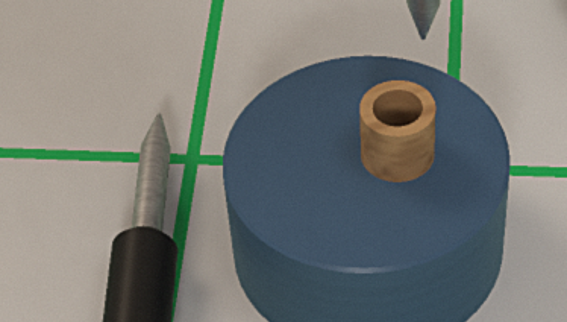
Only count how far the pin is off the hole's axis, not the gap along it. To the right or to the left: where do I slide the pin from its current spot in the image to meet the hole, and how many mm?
To the left, 4.1 mm

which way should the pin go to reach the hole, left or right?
left

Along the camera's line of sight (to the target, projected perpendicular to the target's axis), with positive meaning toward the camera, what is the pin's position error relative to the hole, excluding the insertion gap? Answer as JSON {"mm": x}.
{"mm": -14.6}

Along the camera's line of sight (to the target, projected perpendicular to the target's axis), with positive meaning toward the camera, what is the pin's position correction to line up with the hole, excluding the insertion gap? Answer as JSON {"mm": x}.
{"mm": 14.6}
